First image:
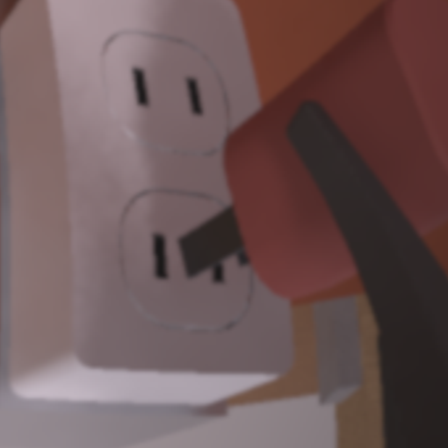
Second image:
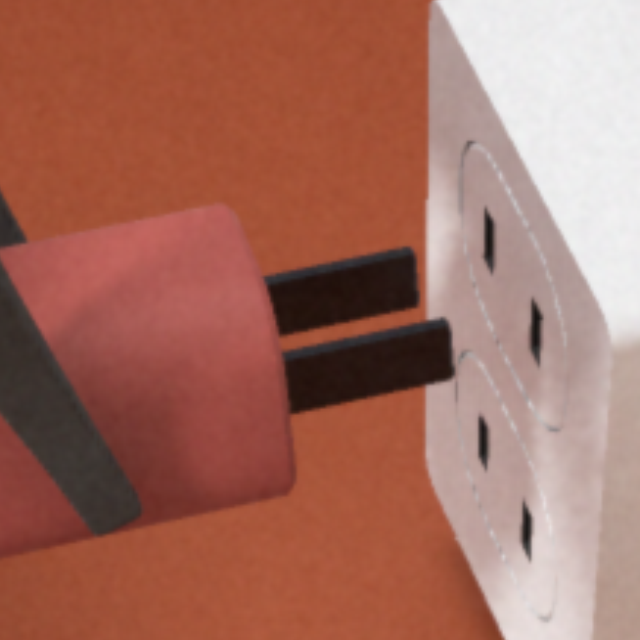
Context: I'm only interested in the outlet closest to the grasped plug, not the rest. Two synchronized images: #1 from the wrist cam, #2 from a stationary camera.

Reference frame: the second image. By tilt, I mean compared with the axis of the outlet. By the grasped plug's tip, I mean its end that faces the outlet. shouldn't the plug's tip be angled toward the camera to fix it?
no
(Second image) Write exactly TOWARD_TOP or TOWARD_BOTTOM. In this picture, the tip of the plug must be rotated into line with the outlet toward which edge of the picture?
TOWARD_TOP
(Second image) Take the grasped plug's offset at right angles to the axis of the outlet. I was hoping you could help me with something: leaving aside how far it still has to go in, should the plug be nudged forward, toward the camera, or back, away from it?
back
